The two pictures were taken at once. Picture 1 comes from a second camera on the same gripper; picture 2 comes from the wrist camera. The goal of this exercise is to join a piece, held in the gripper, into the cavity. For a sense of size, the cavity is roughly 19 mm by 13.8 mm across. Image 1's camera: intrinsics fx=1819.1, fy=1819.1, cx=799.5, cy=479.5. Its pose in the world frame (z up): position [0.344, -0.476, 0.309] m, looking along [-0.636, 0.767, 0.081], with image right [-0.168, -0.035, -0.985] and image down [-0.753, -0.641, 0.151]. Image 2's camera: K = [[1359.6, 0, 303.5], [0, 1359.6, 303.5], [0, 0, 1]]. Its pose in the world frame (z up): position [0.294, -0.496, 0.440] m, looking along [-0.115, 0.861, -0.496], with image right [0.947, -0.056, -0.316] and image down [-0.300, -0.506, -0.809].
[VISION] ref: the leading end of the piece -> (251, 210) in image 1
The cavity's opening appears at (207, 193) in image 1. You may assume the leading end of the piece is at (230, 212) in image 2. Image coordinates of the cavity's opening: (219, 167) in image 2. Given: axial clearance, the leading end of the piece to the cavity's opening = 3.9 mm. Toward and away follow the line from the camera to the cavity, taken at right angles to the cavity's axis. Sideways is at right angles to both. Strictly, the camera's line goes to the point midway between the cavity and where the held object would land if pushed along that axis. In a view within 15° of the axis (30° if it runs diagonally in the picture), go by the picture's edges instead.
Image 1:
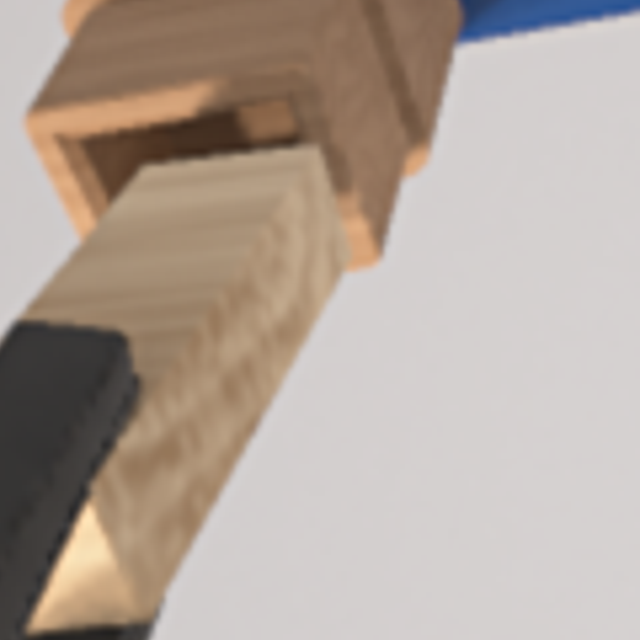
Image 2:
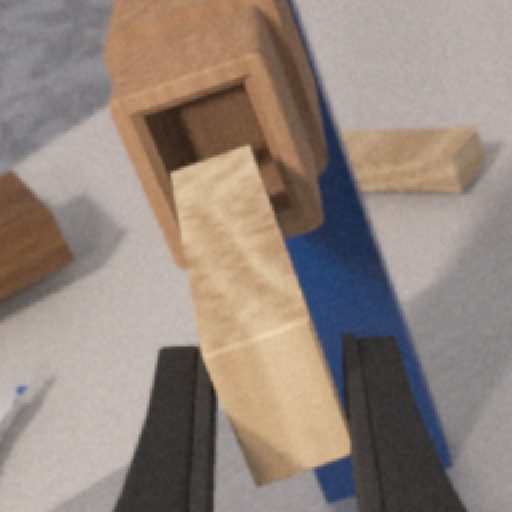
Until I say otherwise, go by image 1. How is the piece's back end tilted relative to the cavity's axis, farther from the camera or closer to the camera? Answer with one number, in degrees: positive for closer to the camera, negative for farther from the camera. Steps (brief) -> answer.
If it were straight, the piece would be seen about 34° from end-on
It's seen about 32° from end-on
Its back end leans 34 - 32 = 2° closer to the camera, so its tip points farther from the camera
So: 2
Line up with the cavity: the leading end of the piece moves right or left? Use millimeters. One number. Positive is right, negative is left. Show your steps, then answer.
Tip at (251, 210), cavity at (207, 193)
Gap along the axis ≈ 3.9 mm
Pushed straight in, it lands at (259, 187)
Its miss has a component of 46.6 px right
Scale that way ≈ 11.91 px/mm
Offset = 46.6 / 11.91 = 3.9 mm
So: -3.9
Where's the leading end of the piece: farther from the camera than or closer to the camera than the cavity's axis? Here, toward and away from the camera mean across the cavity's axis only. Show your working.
Image 1: tip at (251, 210), cavity at (207, 193)
Image 2: tip at (230, 212), cavity at (219, 167)
Let g be the gap along the axis, d the offset away from image 1's camera, and s the offset to the right in image 1
s ≈ 3.9 mm
In image 1 it looks -0.2 mm out along the axis: 0.56 g + 0.83 d - 0.02 s = -0.2
In image 2 it looks 1.4 mm across the axis (right is positive): -0.95 d - 0.31 s = 1.4
Solving: g = 3.9 mm, d = -2.7 mm
So: closer
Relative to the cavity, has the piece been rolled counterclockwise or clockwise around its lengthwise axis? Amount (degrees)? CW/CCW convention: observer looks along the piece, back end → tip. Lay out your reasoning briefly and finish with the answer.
Across its tip, its midline runs from (231, 154) to (270, 264)
Matched to the cavity, that would run from (230, 154) to (270, 264)
So it's rolled about 1° clockwise
So: clockwise, 1°
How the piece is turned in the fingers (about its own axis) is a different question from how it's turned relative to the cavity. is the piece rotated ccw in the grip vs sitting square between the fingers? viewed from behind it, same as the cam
yes
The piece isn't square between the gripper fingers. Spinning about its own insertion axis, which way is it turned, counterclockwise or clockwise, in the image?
counterclockwise
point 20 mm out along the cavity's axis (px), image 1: (153, 322)
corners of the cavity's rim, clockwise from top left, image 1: (72, 143), (282, 107), (335, 241), (136, 275)
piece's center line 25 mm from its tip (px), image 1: (152, 353)
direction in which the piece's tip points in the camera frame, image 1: [0.05, -0.56, 0.83]
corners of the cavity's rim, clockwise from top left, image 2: (142, 120), (244, 85), (292, 212), (195, 244)
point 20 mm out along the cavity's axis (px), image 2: (219, 238)
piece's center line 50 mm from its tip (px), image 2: (279, 394)
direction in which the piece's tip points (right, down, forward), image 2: [-0.14, -0.41, 0.90]
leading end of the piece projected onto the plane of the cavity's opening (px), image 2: (229, 199)
